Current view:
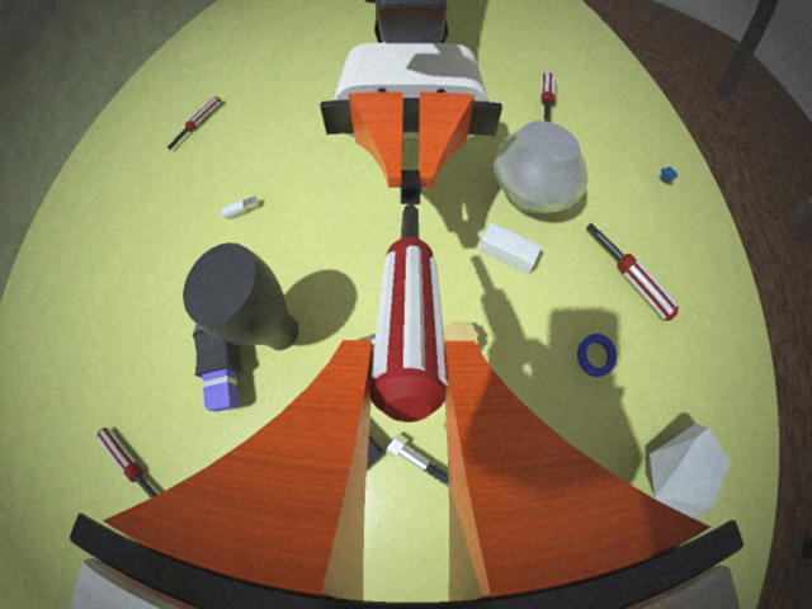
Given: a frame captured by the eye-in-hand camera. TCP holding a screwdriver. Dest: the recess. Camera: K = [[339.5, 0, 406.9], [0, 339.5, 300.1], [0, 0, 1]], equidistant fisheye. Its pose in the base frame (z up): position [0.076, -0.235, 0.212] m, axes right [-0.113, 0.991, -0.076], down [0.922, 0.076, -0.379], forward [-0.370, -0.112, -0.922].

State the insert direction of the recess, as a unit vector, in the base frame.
[-0.85, -0.13, -0.51]
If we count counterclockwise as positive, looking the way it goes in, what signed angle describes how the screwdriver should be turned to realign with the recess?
17°
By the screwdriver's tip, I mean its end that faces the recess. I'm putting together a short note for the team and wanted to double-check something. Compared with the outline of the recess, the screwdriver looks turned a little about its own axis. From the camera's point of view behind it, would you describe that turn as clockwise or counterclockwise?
Clockwise
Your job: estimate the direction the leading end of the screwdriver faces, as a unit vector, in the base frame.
[-0.87, -0.12, -0.48]
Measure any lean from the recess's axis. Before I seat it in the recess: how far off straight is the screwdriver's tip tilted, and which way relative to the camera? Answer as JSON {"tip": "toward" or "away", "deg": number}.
{"tip": "toward", "deg": 2}
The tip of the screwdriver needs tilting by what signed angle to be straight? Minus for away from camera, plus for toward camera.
-2°
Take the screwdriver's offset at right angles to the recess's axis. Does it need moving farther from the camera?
No.
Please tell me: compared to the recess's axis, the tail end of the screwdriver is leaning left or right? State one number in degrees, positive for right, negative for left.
0
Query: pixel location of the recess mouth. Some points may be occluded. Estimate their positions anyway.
(410, 194)
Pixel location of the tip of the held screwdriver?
(410, 210)
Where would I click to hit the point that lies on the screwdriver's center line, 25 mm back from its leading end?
(410, 237)
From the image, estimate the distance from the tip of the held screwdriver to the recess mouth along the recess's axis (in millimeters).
12.1
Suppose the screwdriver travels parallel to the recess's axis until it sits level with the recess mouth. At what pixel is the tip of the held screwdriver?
(410, 200)
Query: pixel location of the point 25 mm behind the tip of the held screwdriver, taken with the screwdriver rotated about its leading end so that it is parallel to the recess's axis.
(410, 235)
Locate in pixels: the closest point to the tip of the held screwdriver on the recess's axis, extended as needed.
(410, 203)
